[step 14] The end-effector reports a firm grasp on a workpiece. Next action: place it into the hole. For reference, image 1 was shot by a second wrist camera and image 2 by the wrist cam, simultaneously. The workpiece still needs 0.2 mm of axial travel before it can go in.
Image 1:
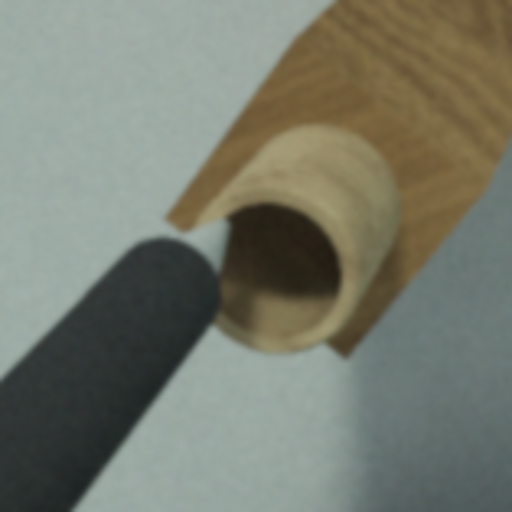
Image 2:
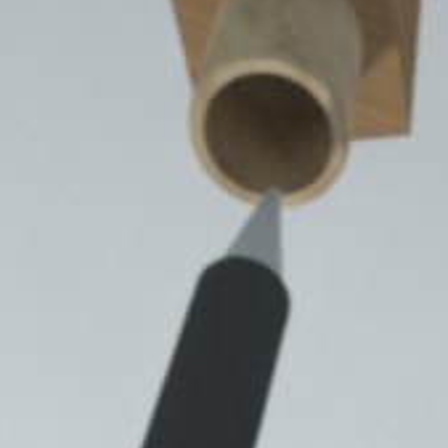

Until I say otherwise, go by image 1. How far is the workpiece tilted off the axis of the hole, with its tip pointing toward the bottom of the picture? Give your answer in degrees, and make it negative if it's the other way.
1.9

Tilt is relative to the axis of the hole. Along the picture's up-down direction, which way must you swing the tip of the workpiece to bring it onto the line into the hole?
Upward

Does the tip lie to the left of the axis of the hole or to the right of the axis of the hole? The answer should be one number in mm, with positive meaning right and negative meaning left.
-4.5

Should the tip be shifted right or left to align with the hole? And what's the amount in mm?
right, 4.5 mm

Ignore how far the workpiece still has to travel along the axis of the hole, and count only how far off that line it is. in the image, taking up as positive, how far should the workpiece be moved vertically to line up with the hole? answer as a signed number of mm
-4.1 mm

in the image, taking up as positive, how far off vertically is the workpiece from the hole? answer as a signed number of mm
+4.1 mm
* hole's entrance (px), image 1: (271, 272)
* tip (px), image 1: (222, 226)
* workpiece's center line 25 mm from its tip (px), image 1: (150, 310)
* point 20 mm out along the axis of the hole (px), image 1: (214, 349)
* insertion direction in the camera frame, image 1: [0.20, -0.42, 0.89]
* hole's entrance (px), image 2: (268, 136)
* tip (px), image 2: (274, 193)
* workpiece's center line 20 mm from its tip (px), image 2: (242, 299)
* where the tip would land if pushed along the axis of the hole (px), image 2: (274, 192)
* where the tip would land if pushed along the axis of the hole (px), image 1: (222, 225)
